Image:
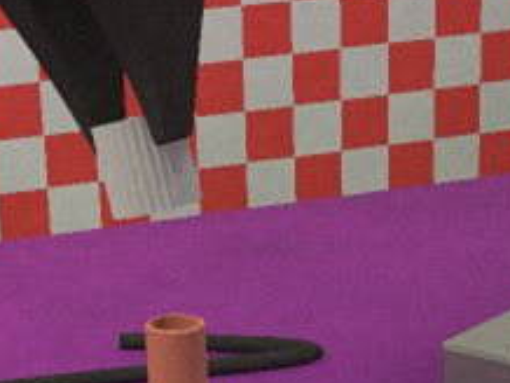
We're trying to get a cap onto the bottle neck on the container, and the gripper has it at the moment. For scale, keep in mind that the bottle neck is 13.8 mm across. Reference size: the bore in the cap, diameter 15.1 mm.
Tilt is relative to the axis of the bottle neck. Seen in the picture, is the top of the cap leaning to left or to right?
left
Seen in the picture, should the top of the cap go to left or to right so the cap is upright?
right
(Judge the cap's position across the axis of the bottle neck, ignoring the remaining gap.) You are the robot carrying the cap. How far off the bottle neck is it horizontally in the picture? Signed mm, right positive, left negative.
-2.6 mm
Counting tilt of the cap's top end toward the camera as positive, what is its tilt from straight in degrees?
-6°
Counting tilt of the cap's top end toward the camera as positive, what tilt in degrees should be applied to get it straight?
6°
